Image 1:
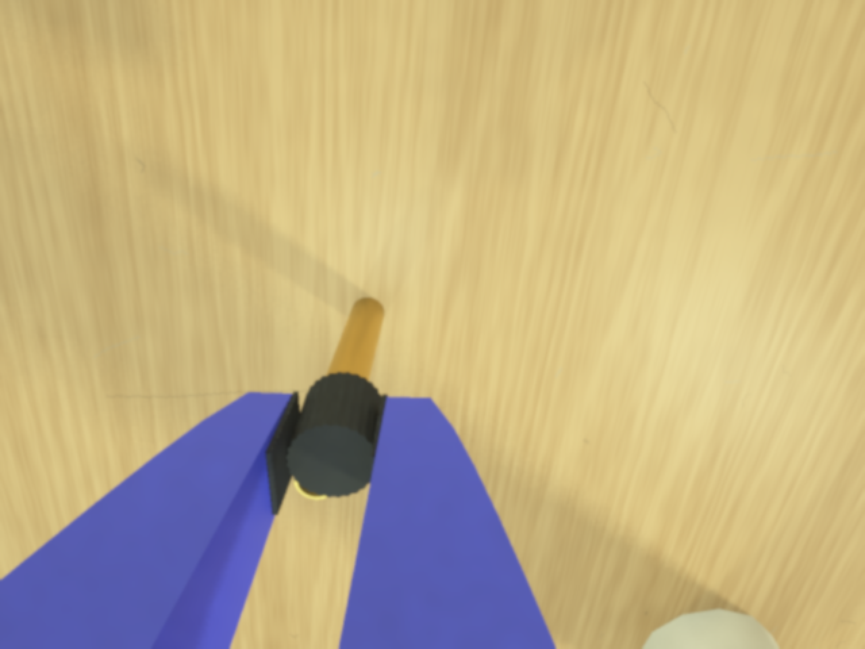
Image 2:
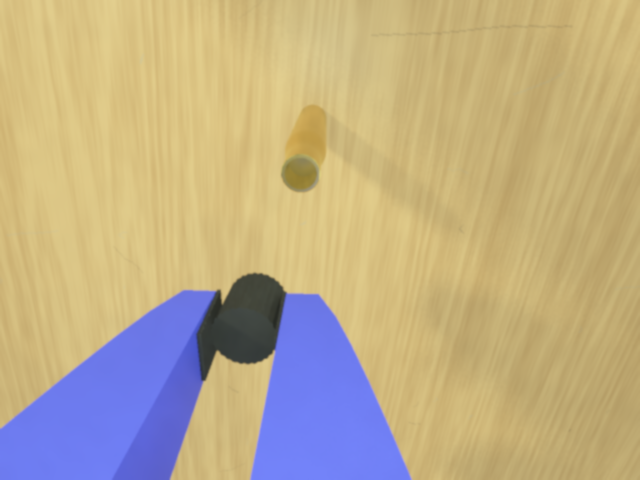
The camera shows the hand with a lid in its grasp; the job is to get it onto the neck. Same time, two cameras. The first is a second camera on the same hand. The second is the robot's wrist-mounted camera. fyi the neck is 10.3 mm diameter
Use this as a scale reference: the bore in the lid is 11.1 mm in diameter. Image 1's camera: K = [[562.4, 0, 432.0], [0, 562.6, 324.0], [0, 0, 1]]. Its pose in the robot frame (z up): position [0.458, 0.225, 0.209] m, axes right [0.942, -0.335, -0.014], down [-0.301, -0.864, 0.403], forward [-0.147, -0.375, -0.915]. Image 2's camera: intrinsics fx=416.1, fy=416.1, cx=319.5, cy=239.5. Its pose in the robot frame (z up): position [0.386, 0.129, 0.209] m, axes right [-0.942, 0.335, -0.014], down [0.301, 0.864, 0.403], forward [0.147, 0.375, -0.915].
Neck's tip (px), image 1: (315, 482)
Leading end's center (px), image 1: (344, 405)
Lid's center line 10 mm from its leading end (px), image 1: (337, 437)
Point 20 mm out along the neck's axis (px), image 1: (295, 548)
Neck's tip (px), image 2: (300, 173)
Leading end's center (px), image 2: (258, 298)
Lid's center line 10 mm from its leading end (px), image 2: (250, 320)
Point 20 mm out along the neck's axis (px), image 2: (295, 197)
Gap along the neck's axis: 13.3 mm
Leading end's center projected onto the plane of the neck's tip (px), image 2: (265, 274)
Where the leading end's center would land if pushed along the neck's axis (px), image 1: (354, 372)
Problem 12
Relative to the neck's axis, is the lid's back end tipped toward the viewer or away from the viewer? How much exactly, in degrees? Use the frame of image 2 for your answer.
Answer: 1° toward
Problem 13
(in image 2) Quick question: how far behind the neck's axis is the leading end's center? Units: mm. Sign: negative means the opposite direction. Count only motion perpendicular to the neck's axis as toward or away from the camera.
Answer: 31.2
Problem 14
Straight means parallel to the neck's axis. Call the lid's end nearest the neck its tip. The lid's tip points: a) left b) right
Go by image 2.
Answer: b
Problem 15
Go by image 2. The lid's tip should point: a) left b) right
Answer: a
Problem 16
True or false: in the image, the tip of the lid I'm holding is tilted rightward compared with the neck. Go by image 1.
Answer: False
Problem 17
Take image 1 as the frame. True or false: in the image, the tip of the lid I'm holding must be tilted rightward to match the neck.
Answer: True
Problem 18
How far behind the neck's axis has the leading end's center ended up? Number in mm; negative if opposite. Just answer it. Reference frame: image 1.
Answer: -31.3
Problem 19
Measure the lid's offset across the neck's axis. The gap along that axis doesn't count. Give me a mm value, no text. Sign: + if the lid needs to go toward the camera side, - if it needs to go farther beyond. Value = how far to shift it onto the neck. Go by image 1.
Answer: -31.3
